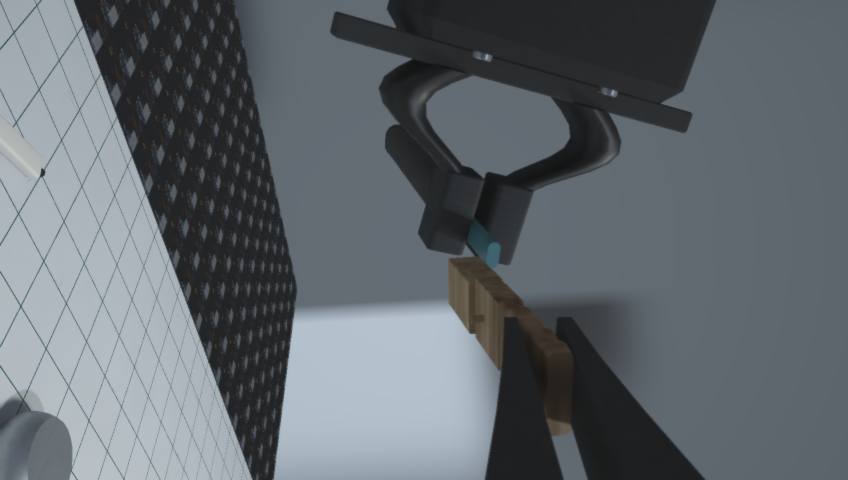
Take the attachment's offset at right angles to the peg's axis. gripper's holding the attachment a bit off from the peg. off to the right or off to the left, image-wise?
to the left

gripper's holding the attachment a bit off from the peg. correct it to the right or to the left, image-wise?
to the right

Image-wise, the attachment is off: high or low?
Low

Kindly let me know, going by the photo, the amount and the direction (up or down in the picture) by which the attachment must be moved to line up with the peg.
Up, 4.3 mm

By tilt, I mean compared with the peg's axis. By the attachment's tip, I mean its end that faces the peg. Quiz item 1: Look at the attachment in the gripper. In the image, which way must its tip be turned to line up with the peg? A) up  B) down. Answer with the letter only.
A

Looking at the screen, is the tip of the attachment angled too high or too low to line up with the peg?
Too low

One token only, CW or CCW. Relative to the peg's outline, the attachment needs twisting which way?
CW

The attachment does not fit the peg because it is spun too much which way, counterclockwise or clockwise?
counterclockwise

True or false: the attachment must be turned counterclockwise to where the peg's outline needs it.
False
